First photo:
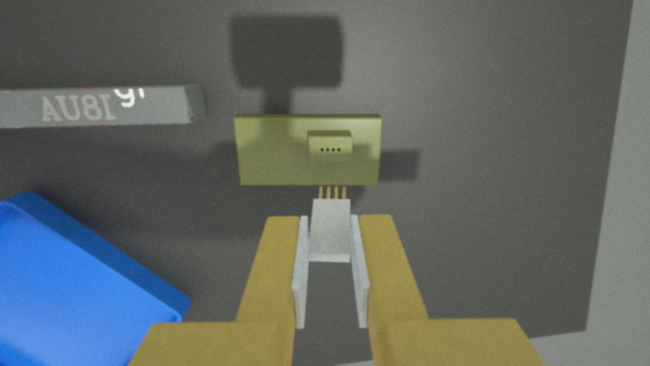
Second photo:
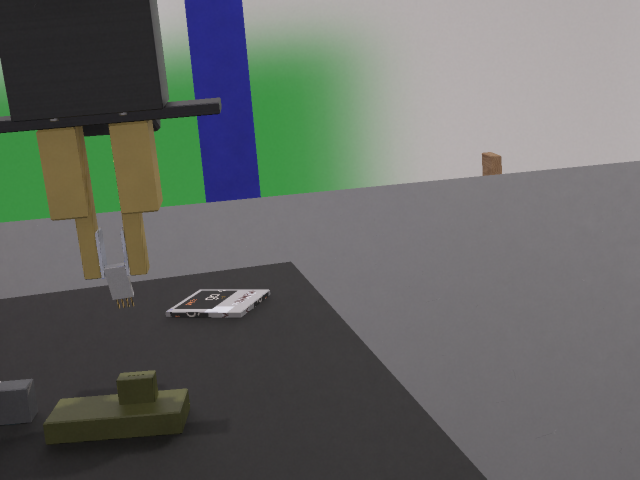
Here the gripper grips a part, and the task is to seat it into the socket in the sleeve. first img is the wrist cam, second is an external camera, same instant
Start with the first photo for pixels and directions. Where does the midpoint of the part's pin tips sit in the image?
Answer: (332, 187)
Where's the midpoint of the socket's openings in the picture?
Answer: (330, 149)
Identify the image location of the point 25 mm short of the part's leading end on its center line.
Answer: (329, 251)
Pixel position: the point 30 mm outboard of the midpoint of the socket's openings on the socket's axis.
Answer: (331, 171)
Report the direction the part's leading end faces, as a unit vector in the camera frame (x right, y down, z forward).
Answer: [0.06, -0.66, 0.75]
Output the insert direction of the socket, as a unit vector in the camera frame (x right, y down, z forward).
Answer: [0.01, -0.35, 0.94]
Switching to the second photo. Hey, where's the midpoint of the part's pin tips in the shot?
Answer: (126, 307)
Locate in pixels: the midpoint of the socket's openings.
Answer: (136, 375)
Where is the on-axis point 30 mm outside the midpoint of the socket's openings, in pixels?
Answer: (129, 323)
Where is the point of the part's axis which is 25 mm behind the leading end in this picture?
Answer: (115, 269)
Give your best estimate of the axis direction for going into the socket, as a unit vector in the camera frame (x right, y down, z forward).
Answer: [0.08, 0.98, 0.21]
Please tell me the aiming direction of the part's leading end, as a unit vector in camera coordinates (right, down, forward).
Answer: [0.12, 0.84, 0.53]
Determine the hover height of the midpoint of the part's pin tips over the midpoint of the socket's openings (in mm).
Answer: 39.7 mm
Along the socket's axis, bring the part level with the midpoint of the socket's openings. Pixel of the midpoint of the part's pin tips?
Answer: (135, 376)
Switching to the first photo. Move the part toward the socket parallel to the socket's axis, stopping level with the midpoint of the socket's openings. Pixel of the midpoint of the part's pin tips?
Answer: (330, 154)
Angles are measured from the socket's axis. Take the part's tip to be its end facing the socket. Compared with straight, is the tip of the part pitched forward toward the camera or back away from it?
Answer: The tip is pitched forward toward the camera.
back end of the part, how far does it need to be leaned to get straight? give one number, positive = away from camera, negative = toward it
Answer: -20°
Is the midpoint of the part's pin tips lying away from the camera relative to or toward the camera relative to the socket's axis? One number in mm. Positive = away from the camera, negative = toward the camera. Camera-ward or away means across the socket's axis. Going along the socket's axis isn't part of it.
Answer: 2.3
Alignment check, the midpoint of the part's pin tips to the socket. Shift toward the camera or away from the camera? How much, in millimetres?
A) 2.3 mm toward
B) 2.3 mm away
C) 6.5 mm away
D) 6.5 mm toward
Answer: A
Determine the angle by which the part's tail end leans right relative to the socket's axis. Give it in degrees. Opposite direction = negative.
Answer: -5
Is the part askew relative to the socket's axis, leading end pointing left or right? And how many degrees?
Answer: right, 5 deg
